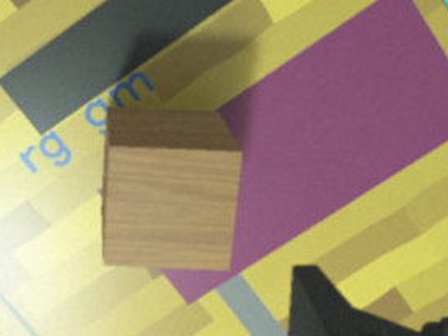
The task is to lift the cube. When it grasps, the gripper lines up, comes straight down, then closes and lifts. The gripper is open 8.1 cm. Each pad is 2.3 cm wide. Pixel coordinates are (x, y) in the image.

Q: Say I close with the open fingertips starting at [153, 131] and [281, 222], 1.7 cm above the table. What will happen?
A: A finger hits the cube on the way in.
